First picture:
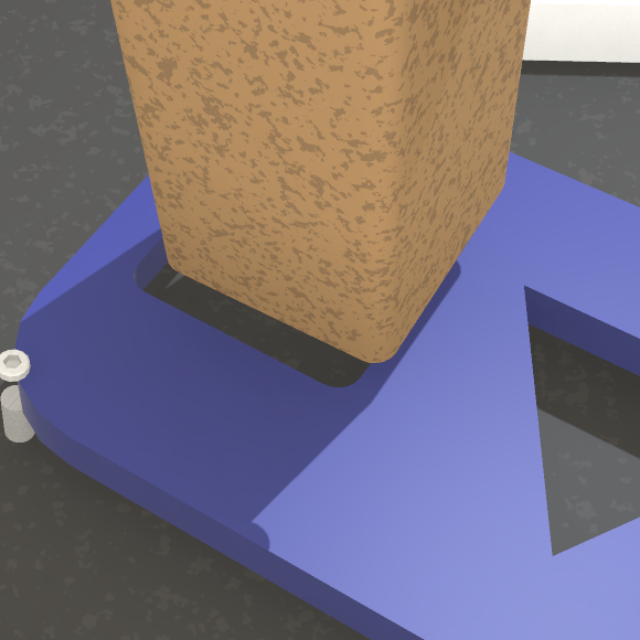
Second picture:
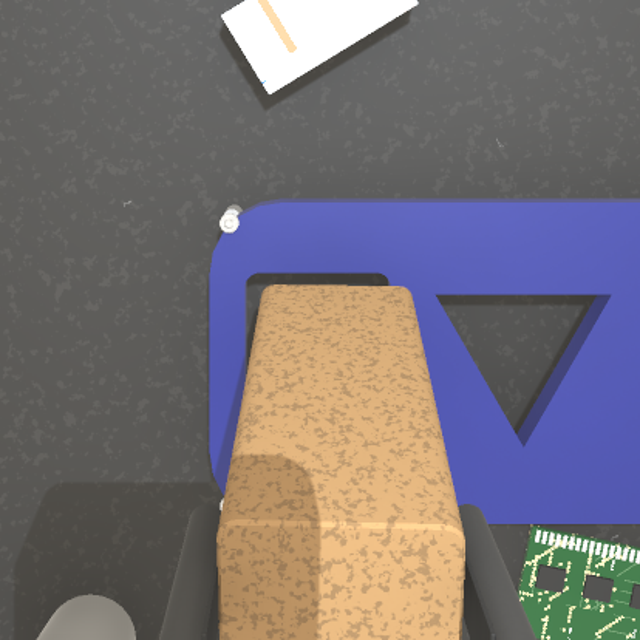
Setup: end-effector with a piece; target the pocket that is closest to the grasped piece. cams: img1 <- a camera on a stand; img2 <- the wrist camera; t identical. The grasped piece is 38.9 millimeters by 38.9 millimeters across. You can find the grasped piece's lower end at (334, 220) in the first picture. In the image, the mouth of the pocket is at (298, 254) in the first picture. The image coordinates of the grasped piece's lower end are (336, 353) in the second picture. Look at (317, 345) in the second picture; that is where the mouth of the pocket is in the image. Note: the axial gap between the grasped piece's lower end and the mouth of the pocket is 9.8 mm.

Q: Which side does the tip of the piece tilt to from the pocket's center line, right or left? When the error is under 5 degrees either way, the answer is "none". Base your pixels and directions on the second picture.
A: none
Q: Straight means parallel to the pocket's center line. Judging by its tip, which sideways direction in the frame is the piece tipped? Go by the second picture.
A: Right
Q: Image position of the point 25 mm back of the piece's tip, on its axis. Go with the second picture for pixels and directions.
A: (337, 409)
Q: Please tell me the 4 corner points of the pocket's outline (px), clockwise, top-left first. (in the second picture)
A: (244, 272), (390, 272), (390, 418), (244, 418)
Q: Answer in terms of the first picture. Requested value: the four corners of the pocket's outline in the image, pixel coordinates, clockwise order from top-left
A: (256, 131), (470, 228), (346, 396), (123, 280)
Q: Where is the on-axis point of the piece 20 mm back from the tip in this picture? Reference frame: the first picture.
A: (331, 139)
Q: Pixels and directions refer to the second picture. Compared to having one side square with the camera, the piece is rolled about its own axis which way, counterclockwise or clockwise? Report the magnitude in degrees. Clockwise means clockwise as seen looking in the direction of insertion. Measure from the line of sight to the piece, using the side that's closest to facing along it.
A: 1 degree clockwise
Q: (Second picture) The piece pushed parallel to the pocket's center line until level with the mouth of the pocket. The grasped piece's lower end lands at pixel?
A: (334, 341)
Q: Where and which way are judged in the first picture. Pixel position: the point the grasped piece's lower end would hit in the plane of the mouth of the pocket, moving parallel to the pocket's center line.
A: (327, 262)
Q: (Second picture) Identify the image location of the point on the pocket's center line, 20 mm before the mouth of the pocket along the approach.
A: (319, 371)
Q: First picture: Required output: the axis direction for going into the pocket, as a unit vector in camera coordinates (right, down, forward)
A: [0.03, 0.57, 0.82]
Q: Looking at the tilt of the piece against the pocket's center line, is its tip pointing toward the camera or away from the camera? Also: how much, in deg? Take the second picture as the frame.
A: 11 degrees toward
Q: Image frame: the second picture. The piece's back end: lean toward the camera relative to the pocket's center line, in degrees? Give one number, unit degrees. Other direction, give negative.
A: -11
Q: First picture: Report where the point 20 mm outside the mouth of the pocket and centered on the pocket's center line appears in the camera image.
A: (310, 164)
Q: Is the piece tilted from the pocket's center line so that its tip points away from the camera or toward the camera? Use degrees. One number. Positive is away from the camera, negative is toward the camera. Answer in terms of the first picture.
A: 9
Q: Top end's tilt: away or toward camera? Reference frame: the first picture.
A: toward
